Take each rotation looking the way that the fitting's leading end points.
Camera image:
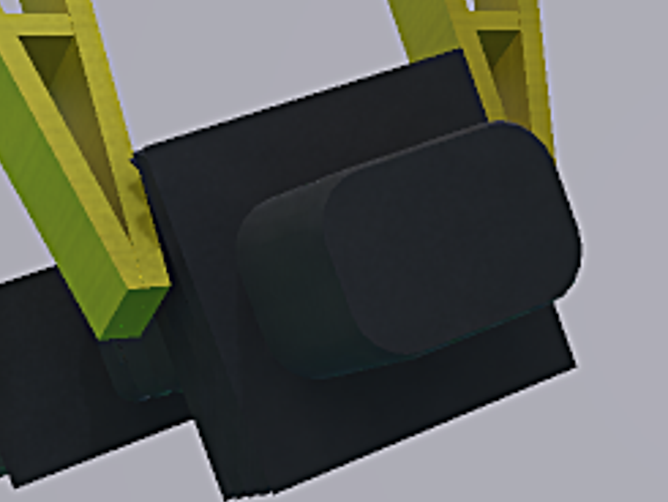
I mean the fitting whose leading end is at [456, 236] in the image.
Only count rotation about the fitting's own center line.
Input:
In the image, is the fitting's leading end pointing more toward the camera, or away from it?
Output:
toward
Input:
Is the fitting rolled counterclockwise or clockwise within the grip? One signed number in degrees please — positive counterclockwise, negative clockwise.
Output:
-14
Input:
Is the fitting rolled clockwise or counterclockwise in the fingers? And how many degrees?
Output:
clockwise, 14°
